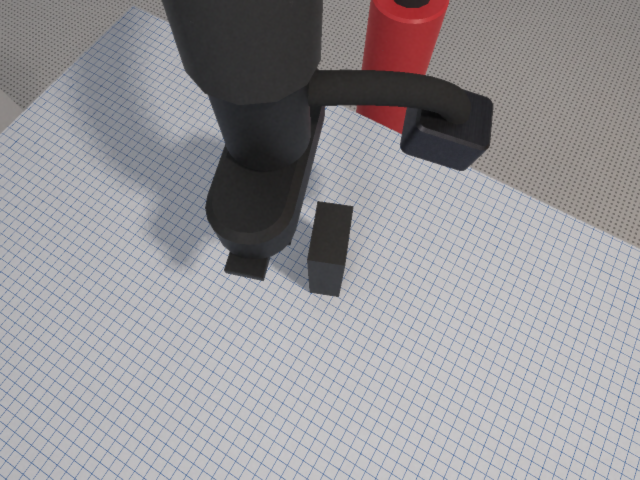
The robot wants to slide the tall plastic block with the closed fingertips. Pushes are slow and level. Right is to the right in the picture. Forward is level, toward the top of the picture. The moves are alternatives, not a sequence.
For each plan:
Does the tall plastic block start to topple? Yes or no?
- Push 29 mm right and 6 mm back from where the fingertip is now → Yes
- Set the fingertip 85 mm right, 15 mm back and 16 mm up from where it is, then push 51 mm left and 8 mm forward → Yes
